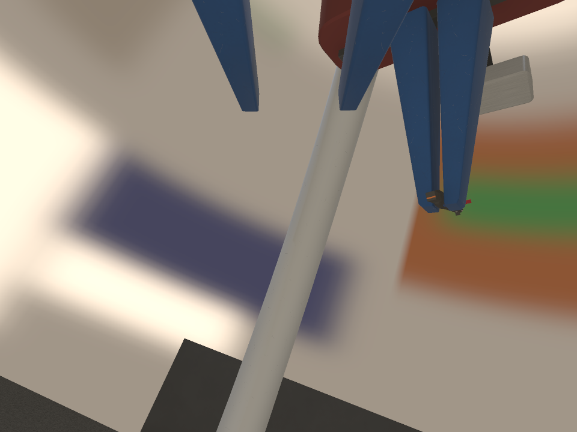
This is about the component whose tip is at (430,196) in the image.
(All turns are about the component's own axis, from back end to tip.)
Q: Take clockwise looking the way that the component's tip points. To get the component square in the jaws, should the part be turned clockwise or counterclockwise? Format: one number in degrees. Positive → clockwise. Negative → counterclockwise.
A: -8

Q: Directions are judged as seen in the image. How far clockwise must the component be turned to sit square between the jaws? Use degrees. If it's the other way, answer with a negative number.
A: 8
